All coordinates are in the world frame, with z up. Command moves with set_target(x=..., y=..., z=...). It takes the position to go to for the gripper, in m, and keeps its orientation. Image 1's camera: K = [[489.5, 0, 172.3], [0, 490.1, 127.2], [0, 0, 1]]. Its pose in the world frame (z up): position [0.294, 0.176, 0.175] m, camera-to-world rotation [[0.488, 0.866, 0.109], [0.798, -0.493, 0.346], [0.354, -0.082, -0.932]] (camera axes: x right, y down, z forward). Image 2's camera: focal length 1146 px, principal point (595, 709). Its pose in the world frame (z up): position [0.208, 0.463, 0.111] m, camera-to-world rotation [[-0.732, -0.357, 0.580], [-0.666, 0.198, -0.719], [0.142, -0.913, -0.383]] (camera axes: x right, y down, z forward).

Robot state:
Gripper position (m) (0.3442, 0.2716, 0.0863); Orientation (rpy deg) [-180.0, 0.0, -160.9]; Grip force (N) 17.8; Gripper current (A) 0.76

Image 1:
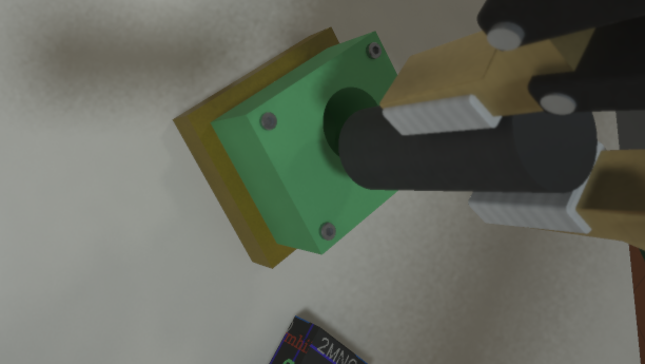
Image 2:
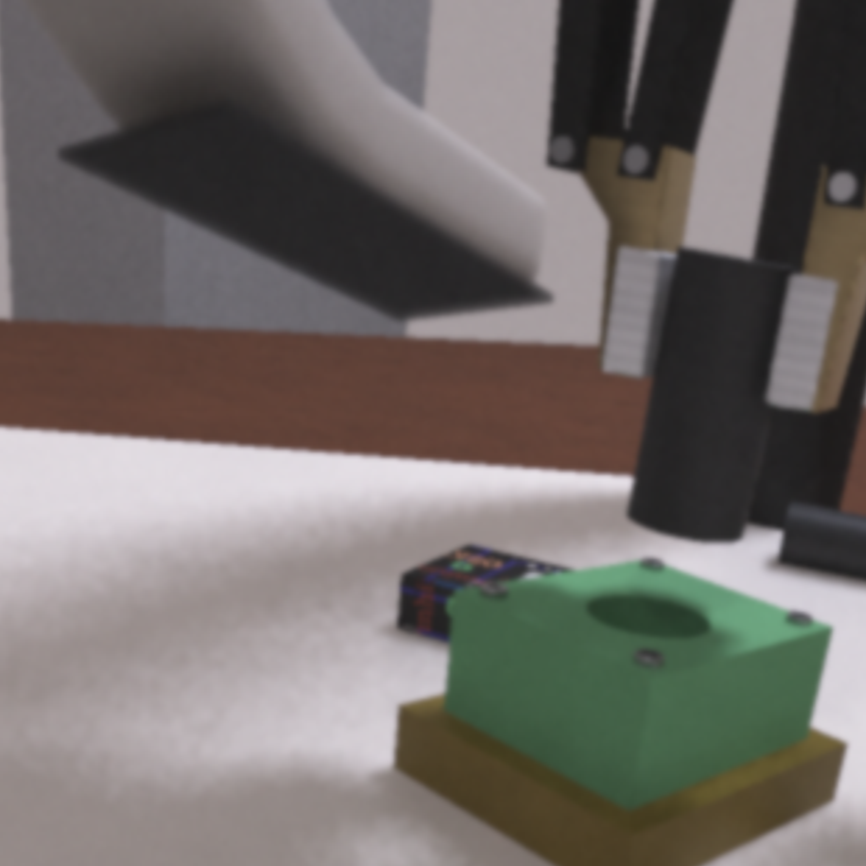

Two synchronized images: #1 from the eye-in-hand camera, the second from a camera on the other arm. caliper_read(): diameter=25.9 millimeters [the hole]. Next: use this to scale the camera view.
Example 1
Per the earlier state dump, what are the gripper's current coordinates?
(0.3442, 0.2716, 0.0863)
